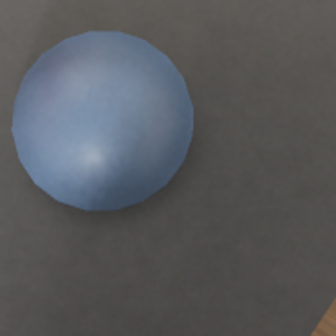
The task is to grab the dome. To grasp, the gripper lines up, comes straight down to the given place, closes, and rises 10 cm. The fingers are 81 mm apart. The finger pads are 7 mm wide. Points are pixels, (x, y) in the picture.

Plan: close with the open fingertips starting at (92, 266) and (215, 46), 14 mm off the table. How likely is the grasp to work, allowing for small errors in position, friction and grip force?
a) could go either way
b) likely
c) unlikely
c
